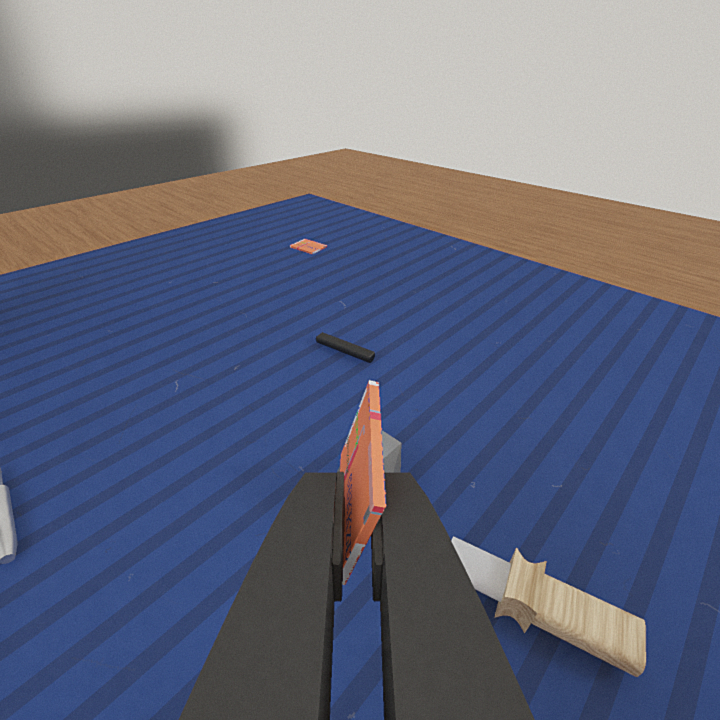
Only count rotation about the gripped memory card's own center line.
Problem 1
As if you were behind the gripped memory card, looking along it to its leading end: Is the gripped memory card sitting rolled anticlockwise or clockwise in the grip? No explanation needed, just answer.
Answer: clockwise
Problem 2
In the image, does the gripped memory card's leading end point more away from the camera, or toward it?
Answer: away
